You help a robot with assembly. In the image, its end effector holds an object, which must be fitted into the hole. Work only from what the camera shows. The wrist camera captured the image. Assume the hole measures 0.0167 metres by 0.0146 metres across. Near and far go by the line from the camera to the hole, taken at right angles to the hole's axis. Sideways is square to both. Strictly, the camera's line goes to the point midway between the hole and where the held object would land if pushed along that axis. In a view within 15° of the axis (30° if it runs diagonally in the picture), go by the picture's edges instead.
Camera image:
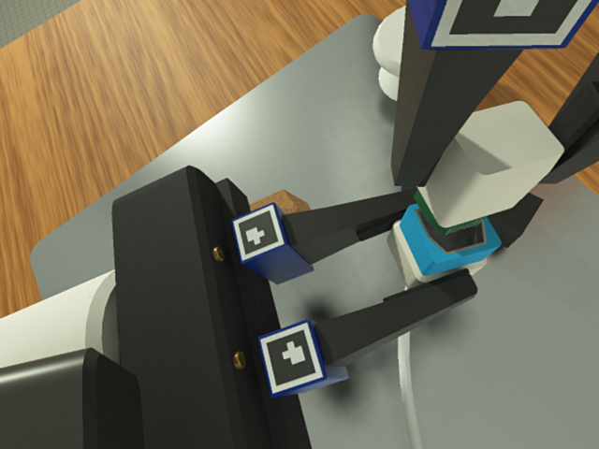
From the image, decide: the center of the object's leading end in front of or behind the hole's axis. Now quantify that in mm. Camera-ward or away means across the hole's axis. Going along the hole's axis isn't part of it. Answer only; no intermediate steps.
behind, 2.2 mm
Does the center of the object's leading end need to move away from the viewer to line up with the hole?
no
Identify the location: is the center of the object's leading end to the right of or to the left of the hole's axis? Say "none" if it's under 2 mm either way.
left
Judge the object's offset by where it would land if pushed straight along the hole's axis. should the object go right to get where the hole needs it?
yes
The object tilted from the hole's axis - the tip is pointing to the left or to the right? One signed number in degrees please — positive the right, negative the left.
0
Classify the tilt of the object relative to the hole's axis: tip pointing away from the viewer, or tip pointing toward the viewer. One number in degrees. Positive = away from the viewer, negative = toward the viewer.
0
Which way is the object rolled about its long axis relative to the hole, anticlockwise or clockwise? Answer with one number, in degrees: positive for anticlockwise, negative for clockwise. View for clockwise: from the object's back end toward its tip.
+2
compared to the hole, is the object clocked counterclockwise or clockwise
counterclockwise
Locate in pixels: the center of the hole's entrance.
[453, 225]
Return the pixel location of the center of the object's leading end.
[448, 209]
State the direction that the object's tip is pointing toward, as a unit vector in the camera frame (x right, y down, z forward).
[-0.01, 0.46, 0.89]
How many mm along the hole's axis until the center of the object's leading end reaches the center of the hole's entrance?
2.0 mm
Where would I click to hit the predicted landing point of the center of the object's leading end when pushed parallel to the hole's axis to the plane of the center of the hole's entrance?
[446, 213]
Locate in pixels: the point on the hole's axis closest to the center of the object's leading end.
[456, 222]
